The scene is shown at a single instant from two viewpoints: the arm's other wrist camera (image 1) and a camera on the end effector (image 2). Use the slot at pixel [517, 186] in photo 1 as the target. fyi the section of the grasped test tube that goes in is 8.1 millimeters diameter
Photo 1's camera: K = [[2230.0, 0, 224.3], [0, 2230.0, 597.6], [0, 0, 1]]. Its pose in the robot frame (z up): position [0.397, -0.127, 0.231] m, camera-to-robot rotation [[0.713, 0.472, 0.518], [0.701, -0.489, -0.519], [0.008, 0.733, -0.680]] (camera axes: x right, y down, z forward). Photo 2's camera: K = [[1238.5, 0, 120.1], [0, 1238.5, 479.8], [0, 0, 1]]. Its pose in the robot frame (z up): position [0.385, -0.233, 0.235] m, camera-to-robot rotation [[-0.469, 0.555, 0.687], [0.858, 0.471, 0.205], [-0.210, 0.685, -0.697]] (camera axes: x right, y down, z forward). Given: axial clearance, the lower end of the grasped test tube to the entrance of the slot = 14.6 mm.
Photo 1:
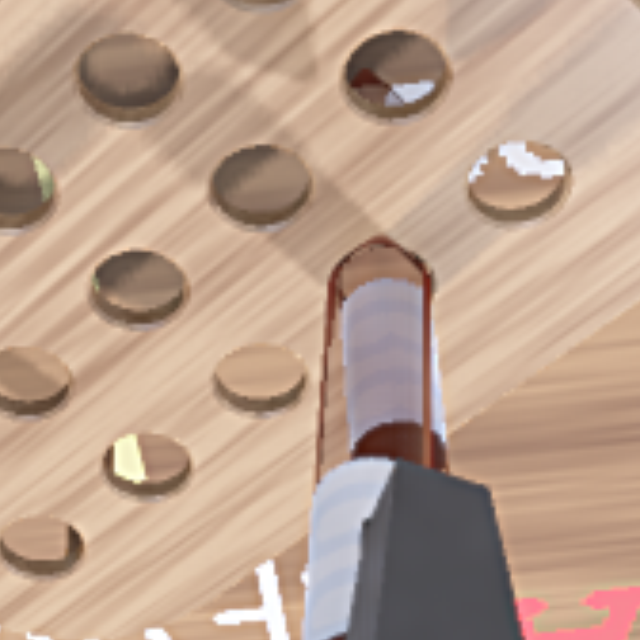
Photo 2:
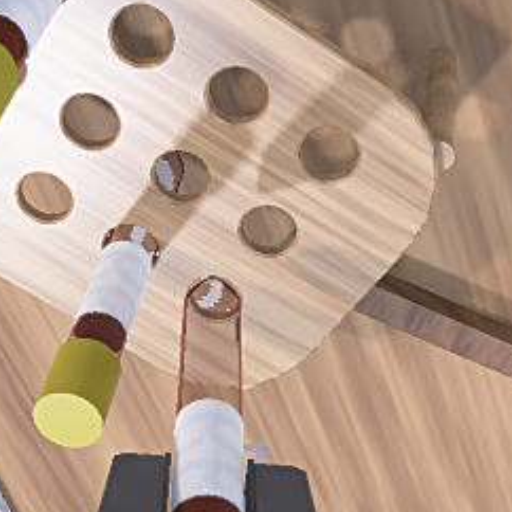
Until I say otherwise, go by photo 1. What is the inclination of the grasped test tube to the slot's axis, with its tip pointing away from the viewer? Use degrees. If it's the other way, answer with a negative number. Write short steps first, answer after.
Tip at (380, 245)
30 mm back along its center line: (373, 451)
If it were straight, that would be at (403, 506)
The difference has a component of 53.8 px toward the viewer
At about 10.09 px/mm, that's 53.8 / 10.09 = 5.3 mm
Its back end leans asin(5.3 / 30) = 10° that way, so its tip points away from the viewer
Answer: 10

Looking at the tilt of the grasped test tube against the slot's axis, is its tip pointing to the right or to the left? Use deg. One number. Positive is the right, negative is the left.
3

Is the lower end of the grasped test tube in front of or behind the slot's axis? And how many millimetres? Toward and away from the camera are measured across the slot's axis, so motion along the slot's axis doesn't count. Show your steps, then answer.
Photo 1: tip at (380, 245), slot at (517, 186)
Photo 2: tip at (212, 281), slot at (214, 299)
Let g be the gap along the axis, d the offset away from photo 1's camera, and s the offset to the right in photo 1
s ≈ -12.0 mm
In photo 1 it looks 2.6 mm out along the axis: 0.61 g + 0.79 d + 0.04 s = 2.6
In photo 2 it looks -0.9 mm across the axis (right is positive): -0.82 d + 0.57 s = -0.9
Solving: g = 14.4 mm, d = -7.2 mm
Answer: 7.2 mm in front

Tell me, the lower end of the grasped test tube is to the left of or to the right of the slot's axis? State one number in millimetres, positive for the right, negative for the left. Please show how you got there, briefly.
Tip at (380, 245), slot at (517, 186)
Gap along the axis ≈ 14.6 mm
Pushed straight in, it lands at (371, 138)
Its miss has a component of 139.8 px to the left
Scale that way ≈ 11.68 px/mm
Offset = 139.8 / 11.68 = 12.0 mm
Answer: -12.0
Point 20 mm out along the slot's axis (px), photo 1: (541, 336)
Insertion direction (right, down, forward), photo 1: [-0.01, -0.73, 0.68]
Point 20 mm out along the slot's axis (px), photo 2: (193, 377)
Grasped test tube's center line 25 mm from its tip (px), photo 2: (210, 373)
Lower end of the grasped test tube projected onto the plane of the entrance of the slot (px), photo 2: (227, 226)

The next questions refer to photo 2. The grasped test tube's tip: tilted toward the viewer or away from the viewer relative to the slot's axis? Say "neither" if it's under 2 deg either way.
Away

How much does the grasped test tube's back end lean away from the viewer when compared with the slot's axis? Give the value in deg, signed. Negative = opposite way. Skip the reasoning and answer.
-8

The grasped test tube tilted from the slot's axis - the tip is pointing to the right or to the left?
Left

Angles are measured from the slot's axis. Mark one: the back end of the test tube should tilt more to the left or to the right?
left
